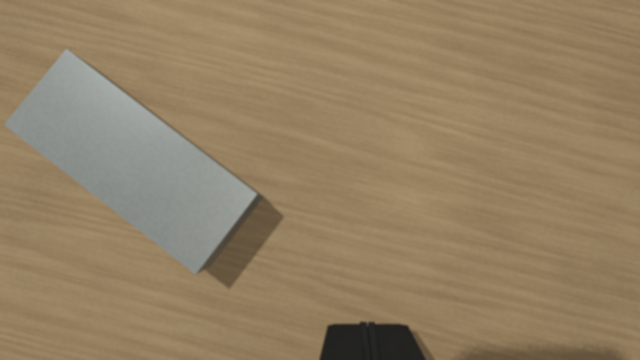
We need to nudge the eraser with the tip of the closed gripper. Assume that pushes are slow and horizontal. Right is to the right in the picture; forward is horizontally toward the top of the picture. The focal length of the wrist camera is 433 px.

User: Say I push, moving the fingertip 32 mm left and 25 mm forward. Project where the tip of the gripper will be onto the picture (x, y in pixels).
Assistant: [224, 221]

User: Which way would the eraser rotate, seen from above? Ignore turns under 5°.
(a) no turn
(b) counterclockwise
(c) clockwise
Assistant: a
